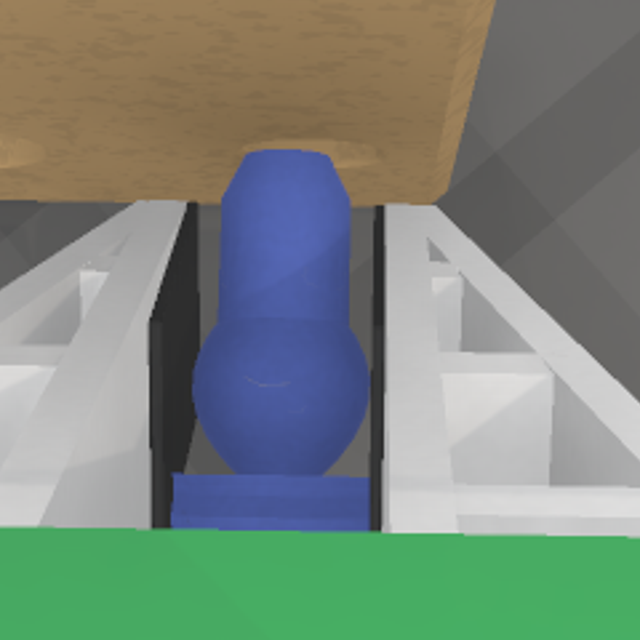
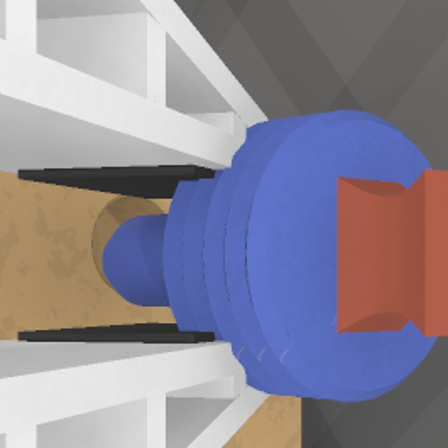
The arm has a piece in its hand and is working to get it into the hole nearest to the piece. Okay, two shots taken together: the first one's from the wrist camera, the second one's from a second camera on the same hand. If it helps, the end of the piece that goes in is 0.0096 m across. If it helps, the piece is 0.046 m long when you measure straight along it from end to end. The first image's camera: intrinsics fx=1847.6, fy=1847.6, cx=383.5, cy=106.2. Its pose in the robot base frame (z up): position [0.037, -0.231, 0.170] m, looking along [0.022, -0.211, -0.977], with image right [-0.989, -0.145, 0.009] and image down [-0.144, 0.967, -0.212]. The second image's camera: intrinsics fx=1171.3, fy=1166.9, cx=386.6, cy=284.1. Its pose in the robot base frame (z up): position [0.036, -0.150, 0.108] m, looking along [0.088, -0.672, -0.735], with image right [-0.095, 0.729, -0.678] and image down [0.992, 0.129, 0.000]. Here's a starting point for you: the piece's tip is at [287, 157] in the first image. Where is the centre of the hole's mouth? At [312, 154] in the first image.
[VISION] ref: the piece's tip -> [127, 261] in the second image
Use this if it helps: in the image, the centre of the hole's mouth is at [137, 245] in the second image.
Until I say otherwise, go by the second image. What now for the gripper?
Move the piece 1.7 mm toward the top of the picture and 1.8 mm away from the viewer. Then guide it straight in.
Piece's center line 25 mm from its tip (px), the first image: [278, 498]
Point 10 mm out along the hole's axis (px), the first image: [309, 285]
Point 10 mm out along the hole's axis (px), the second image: [195, 242]
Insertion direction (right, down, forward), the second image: [-0.74, 0.00, 0.68]
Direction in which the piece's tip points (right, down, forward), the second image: [-0.74, 0.00, 0.68]
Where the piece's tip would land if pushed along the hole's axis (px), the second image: [124, 261]
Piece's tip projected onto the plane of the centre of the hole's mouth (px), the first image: [287, 149]
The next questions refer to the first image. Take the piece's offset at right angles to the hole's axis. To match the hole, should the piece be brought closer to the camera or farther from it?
Farther
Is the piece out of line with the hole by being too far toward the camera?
Yes
